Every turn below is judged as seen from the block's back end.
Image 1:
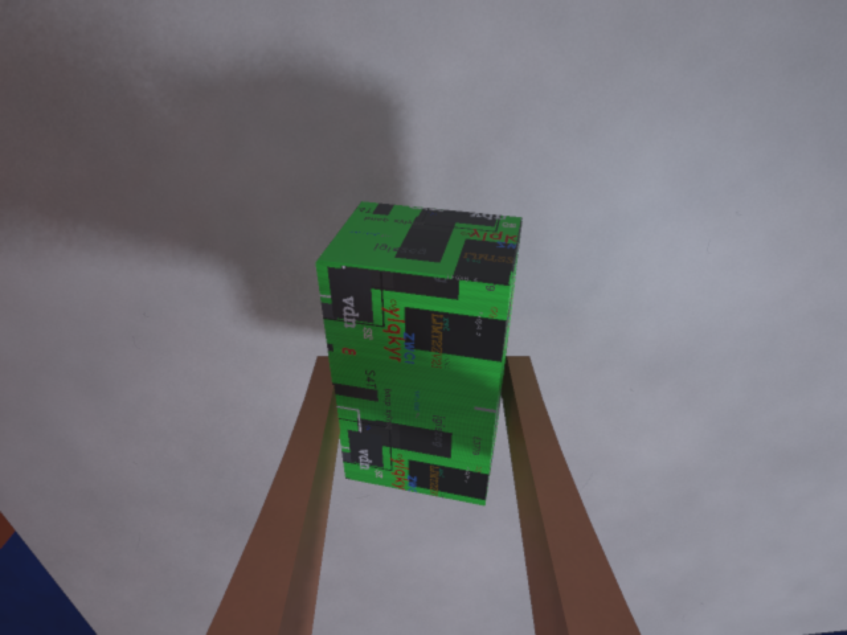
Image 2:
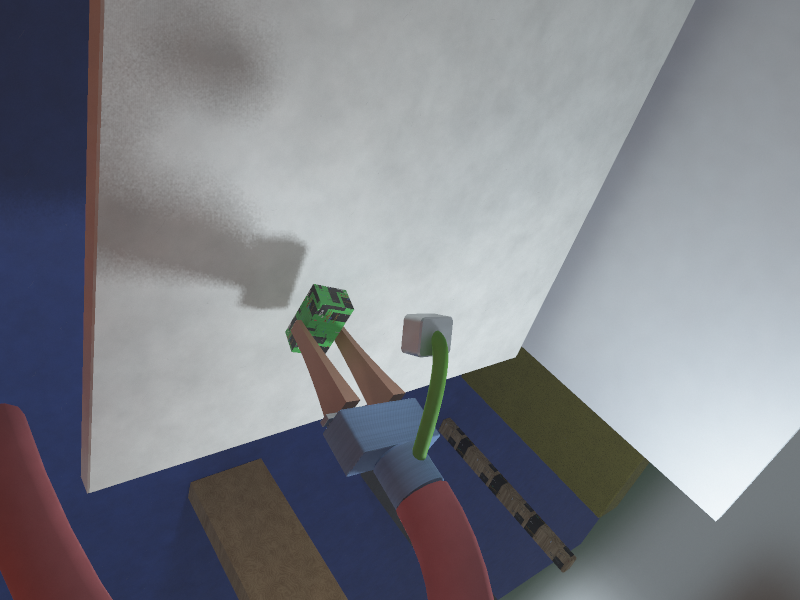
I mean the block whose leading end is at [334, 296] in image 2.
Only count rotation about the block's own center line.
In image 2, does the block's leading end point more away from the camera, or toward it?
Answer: Toward

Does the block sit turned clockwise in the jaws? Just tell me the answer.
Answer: No
